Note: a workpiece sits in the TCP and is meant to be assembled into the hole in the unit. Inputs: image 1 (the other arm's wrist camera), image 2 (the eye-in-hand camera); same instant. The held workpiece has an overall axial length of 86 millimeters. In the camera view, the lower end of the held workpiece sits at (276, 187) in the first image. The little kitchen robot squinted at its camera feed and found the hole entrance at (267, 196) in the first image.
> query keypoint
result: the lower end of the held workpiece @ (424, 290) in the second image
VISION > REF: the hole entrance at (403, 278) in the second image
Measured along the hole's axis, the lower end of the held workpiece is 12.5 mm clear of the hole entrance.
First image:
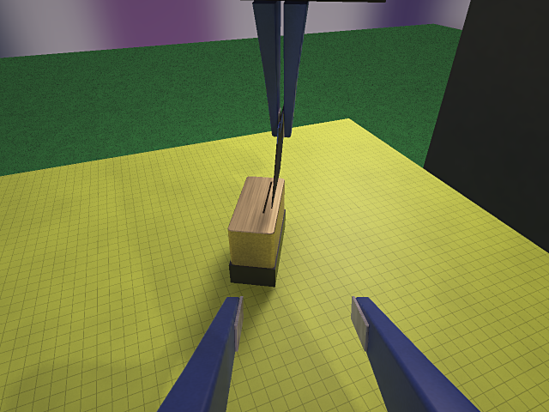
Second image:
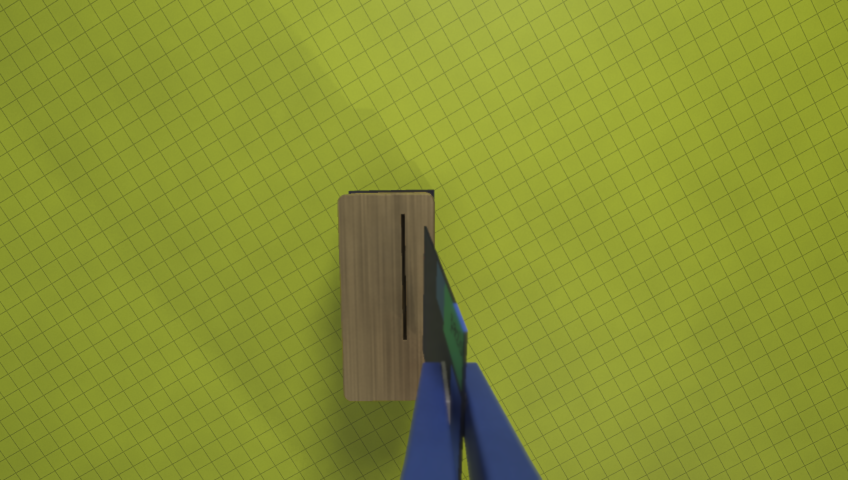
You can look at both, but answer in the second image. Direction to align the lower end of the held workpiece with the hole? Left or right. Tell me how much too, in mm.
Left, 9 mm
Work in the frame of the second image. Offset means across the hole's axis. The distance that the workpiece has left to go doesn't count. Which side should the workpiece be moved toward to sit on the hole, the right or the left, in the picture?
left
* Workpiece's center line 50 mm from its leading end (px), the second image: (440, 355)
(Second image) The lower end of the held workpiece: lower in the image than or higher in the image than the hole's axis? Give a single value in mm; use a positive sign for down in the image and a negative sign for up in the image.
3
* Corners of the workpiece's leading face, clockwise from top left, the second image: (423, 229), (426, 229), (424, 347), (422, 347)
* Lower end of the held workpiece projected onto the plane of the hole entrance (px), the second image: (424, 284)
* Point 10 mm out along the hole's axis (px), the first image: (267, 187)
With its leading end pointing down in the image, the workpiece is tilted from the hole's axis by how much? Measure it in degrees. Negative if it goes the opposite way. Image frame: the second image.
-11
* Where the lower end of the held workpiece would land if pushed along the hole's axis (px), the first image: (275, 198)
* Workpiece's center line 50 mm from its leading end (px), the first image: (279, 145)
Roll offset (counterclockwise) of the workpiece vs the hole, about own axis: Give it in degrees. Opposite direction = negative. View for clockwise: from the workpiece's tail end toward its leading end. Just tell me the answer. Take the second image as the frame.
-1
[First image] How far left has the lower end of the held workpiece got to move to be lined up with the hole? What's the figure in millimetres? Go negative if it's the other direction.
8
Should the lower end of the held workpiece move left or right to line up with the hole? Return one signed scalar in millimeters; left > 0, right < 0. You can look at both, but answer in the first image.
8
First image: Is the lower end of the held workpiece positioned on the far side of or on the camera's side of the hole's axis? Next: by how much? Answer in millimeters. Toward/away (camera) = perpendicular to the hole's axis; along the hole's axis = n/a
Camera's side, 4 mm
